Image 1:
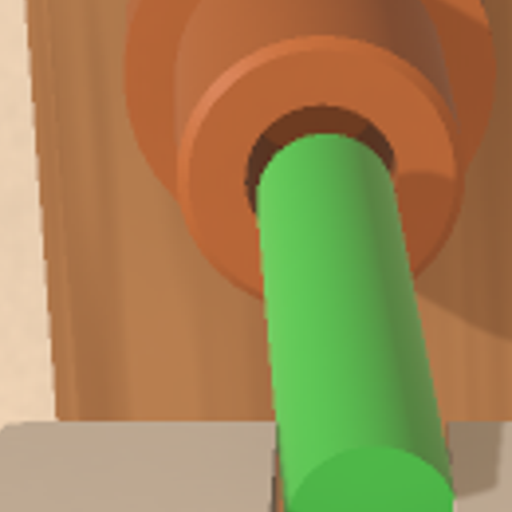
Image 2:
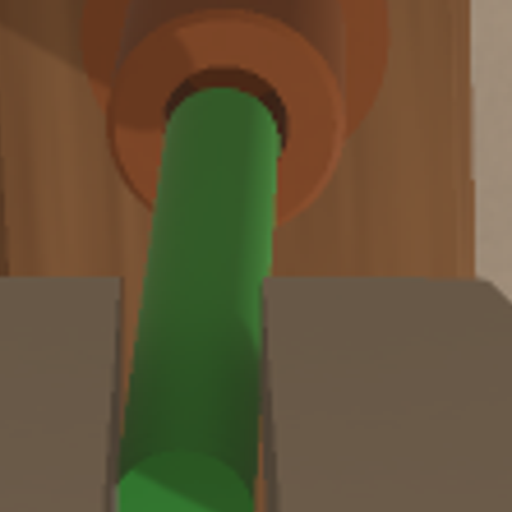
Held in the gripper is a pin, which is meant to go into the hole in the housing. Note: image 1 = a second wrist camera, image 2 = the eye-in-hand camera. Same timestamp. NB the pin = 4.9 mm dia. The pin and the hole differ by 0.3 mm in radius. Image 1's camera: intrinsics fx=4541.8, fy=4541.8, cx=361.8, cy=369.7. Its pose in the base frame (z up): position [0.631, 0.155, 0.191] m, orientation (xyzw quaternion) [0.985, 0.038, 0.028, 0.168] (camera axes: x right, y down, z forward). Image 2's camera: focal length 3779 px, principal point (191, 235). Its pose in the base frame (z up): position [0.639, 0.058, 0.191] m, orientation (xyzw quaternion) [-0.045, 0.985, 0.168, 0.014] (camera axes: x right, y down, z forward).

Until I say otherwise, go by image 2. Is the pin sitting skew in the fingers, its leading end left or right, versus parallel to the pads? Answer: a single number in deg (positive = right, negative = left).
3
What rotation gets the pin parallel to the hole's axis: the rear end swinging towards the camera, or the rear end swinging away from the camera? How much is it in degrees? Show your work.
Leading end at (221, 141)
30 mm back along its center line: (190, 438)
If it were straight, that would be at (192, 402)
The difference has a component of 36.5 px away from the camera
At about 26.18 px/mm, that's 36.5 / 26.18 = 1.4 mm
Its rear end leans asin(1.4 / 30) = 3° that way, so its leading end points towards the camera
Answer: 3° towards
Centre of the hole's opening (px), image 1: (321, 179)
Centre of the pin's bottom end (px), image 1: (325, 200)
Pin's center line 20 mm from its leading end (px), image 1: (349, 362)
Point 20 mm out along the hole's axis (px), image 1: (343, 363)
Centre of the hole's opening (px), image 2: (225, 127)
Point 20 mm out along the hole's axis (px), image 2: (207, 284)
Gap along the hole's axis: 2.3 mm
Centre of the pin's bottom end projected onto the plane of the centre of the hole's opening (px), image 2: (223, 124)
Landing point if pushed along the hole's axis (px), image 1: (323, 181)
